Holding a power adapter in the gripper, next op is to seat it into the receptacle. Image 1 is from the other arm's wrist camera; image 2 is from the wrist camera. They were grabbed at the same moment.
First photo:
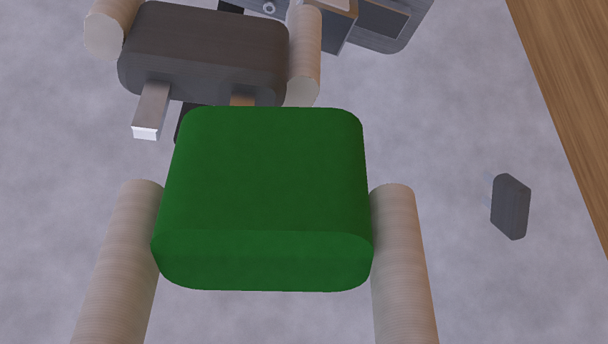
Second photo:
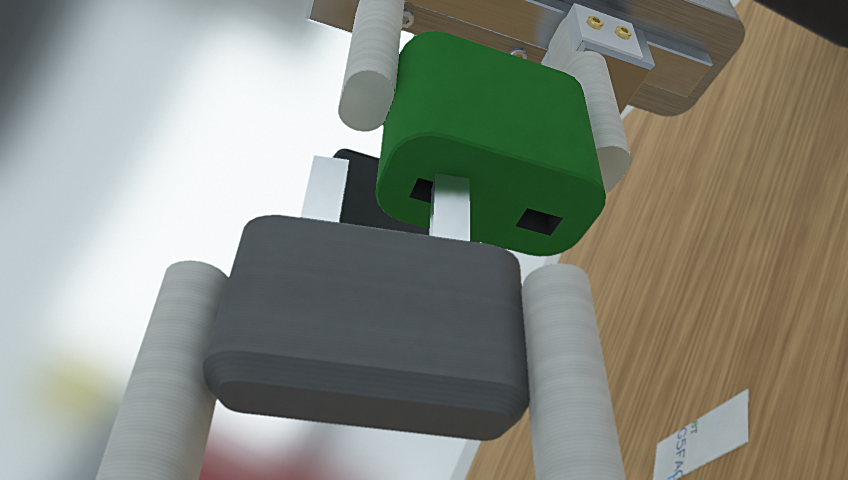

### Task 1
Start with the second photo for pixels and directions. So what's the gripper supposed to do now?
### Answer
Roll the power adapter 9.5° clockwise, as seen from its back end. Move the power adapter 1.80 cm right and 0.87 cm to the far side. Then slide it straight in.
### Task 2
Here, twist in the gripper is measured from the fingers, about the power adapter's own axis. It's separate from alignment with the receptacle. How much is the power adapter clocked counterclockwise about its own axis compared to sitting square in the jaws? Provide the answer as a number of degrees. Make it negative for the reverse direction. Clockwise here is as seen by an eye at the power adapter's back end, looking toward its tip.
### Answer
-9.6
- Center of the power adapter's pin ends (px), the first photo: (191, 141)
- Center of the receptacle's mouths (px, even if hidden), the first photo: (272, 136)
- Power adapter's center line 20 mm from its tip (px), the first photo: (202, 86)
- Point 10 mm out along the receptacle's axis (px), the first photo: (274, 108)
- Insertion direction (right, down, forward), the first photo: [-0.01, 0.76, -0.65]
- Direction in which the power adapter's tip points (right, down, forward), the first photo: [-0.01, 0.77, -0.63]
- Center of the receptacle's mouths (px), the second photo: (486, 207)
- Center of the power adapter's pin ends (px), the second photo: (391, 172)
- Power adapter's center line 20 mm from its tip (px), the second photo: (382, 256)
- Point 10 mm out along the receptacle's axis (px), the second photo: (488, 246)
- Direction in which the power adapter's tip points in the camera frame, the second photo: [0.04, -0.75, 0.66]
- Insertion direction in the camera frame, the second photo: [0.03, -0.74, 0.67]
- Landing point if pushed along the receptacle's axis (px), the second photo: (391, 171)
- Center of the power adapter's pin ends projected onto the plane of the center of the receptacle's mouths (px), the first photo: (191, 141)
